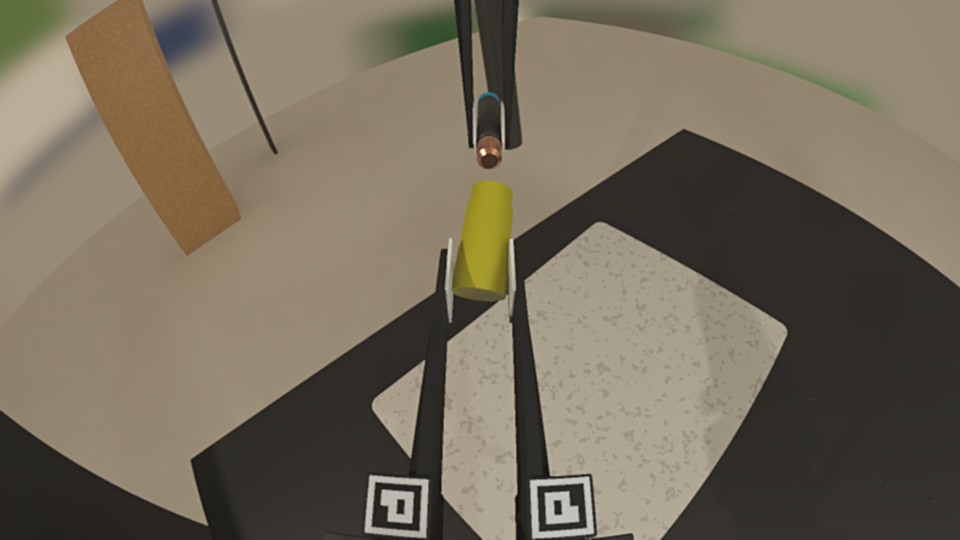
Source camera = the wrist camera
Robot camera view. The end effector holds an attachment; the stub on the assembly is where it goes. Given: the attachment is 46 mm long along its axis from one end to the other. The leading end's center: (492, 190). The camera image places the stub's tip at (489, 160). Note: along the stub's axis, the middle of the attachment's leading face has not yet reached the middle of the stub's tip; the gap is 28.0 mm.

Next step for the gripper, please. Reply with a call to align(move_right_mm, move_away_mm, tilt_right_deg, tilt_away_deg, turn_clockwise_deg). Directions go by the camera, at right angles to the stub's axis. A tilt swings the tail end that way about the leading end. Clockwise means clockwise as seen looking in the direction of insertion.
align(-1.0, 1.5, 8, -27, 0)
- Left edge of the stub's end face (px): (480, 161)
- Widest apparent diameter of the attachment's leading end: 41 px
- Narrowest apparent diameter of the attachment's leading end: 19 px
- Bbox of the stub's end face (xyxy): [480, 153, 498, 168]
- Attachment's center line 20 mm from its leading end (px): (486, 232)
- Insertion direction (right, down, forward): [0.00, -0.73, 0.68]
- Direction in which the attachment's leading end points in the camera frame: [0.12, -0.95, 0.27]
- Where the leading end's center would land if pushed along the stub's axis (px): (491, 158)
